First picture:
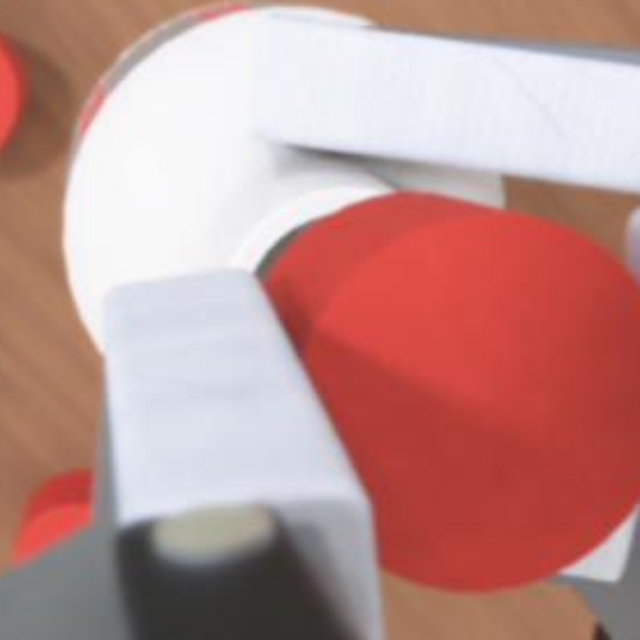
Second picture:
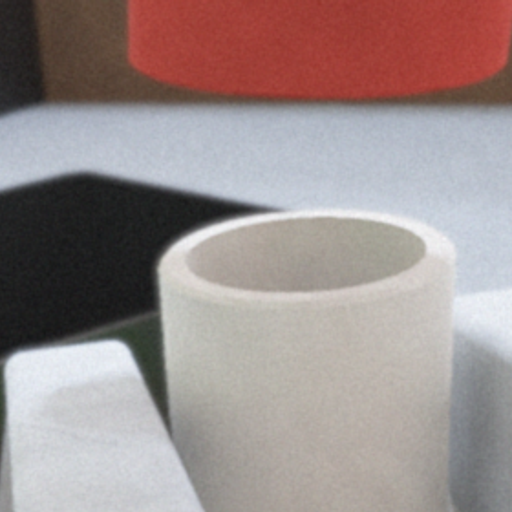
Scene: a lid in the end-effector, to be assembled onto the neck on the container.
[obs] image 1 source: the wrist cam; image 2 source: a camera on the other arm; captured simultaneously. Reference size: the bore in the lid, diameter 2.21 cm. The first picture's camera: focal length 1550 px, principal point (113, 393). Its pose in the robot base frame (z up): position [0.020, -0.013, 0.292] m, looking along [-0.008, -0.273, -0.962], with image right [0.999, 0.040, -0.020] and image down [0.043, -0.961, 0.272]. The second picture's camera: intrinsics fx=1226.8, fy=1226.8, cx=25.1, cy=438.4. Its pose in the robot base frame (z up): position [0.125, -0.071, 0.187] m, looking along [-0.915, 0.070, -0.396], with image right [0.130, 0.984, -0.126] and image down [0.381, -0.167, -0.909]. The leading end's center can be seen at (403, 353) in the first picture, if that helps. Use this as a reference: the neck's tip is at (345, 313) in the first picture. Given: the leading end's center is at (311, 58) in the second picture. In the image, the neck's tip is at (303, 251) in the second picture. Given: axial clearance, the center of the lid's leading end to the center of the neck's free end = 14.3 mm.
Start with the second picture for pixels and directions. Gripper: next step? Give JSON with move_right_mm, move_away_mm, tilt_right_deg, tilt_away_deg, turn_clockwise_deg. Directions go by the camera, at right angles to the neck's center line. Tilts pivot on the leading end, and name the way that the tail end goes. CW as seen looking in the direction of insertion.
{"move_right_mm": -0.9, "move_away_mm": 1.9, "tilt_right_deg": -5, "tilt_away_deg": 1, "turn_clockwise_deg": 0}
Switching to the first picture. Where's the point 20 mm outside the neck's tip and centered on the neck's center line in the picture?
(390, 373)
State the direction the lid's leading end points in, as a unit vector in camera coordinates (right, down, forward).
[-0.07, -0.20, 0.98]
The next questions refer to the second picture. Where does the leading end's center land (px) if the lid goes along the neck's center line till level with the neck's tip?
(315, 259)
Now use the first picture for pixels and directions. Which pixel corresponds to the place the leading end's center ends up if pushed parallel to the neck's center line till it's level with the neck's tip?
(369, 311)
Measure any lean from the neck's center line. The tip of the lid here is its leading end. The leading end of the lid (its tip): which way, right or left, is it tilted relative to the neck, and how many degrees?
Left, 3°
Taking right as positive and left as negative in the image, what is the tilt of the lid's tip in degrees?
-3°
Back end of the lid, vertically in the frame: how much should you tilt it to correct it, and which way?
5°, down
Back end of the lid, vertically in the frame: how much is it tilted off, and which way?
5°, up
